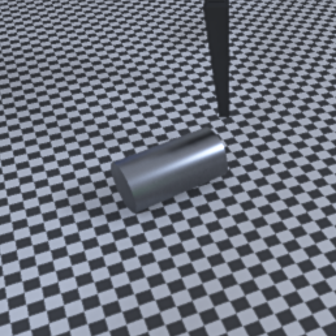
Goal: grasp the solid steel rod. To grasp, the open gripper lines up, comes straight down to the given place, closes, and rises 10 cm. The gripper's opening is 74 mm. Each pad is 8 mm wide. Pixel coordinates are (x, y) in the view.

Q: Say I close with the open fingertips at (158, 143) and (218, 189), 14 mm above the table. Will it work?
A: Yes
